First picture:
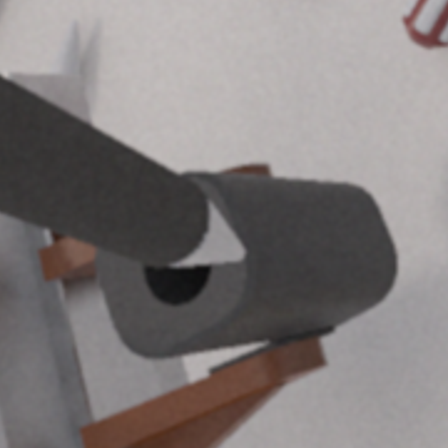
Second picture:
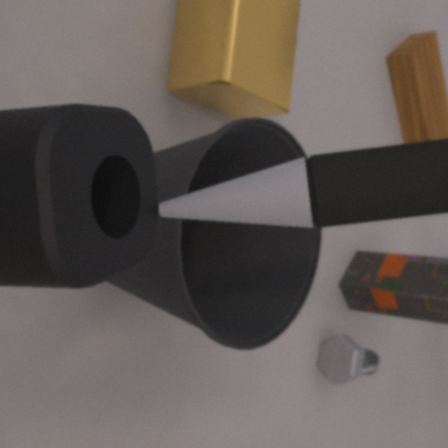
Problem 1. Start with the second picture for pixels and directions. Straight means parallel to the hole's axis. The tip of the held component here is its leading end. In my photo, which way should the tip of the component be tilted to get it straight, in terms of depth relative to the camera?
Away from the camera

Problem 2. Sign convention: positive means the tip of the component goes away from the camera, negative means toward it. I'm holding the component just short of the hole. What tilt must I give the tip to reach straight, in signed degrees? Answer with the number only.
15

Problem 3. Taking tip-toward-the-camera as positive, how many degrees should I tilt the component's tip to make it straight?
-15 degrees

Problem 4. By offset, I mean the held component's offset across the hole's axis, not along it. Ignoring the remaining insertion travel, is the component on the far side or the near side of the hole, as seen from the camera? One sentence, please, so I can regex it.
It is on the far side.

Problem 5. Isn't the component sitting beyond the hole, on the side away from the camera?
Yes

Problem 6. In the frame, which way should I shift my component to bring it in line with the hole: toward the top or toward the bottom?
top

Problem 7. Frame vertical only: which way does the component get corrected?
Toward the top

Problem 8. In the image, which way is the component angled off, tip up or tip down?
Tip down

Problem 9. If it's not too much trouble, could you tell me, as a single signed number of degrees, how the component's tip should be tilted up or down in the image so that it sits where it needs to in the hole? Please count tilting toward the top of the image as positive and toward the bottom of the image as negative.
+5°
